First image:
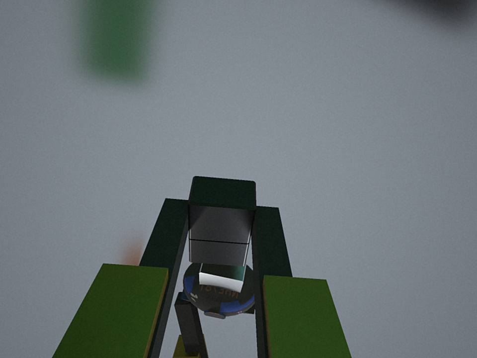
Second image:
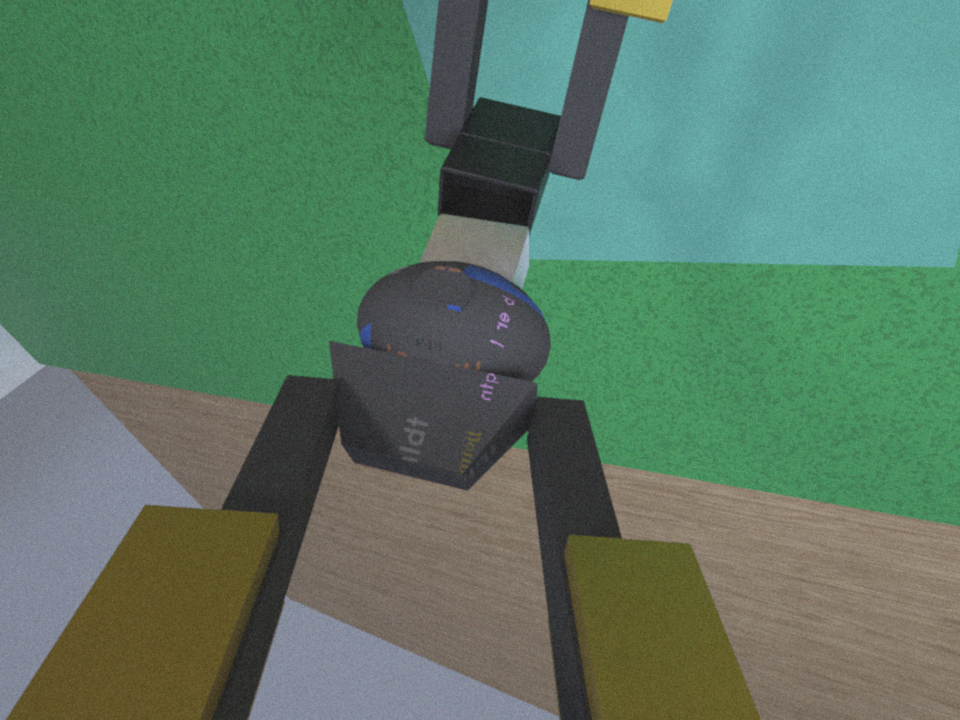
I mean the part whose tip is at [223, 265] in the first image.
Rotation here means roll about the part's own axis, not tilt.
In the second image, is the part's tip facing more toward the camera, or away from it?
away

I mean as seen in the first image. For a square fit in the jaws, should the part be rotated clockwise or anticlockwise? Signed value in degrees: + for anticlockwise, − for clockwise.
10

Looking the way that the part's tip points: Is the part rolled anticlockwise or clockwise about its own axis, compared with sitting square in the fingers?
anticlockwise
